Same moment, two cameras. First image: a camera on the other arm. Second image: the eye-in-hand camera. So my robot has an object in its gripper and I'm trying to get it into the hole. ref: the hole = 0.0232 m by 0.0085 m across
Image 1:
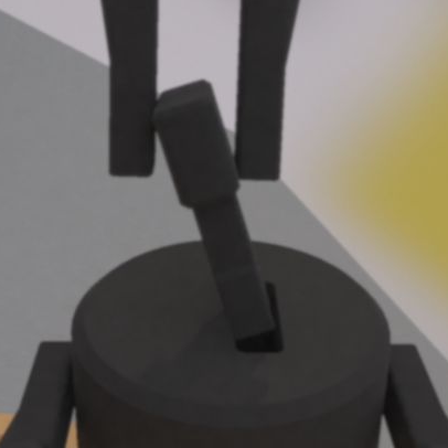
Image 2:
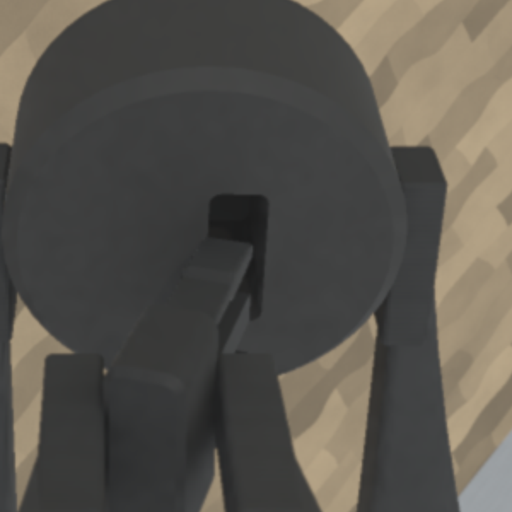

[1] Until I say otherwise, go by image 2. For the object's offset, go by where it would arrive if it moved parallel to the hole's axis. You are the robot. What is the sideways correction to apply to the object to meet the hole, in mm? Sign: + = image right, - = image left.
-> +2.0 mm

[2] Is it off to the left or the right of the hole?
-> left

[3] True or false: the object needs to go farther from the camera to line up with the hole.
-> False

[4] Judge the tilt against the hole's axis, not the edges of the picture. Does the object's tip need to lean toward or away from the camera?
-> It needs to lean toward the camera.

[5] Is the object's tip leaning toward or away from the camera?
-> It's leaning away from the camera.

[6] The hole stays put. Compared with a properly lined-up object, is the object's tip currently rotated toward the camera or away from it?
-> The tip is rotated 13° away from the camera.

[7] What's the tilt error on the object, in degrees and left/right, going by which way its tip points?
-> 16° right

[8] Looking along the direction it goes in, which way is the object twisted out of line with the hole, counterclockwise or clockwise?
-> It's twisted 2° counterclockwise out of line.

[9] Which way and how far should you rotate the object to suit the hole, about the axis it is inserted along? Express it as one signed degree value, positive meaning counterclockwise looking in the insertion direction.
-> -2°
